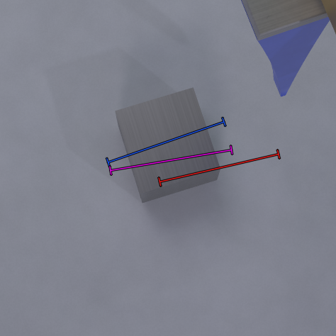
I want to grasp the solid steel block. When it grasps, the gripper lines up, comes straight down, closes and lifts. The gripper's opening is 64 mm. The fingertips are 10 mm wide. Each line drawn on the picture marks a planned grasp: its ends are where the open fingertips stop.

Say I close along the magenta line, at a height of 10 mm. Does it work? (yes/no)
yes
